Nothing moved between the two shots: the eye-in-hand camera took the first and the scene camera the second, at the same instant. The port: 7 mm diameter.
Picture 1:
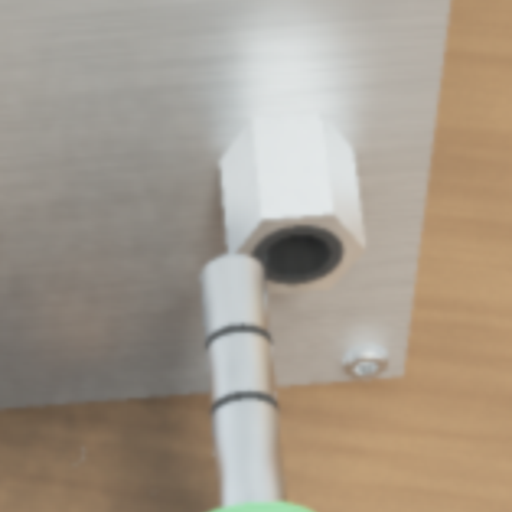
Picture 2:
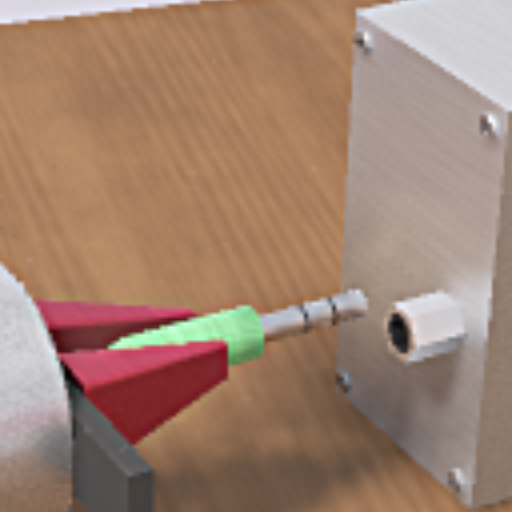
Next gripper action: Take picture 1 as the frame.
Shift the held connector 6.7 mm to the right and 6.9 mm away from the viewer. Then guide it straight in.
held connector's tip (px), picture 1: (232, 267)
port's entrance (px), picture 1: (297, 255)
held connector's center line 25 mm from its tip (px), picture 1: (251, 487)
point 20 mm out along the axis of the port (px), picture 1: (315, 418)
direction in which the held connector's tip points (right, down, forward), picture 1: [-0.07, -0.91, 0.41]
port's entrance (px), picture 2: (399, 333)
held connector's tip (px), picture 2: (363, 302)
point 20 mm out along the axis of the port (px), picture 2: (325, 353)
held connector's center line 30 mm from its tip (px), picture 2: (251, 332)
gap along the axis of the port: 5.9 mm
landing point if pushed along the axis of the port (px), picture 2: (385, 296)
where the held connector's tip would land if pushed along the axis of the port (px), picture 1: (228, 220)
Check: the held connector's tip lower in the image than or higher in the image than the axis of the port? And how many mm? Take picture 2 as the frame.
higher, 9.4 mm
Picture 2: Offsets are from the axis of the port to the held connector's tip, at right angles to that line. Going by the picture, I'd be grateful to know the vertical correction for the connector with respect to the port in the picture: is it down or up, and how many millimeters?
Down, 9.4 mm
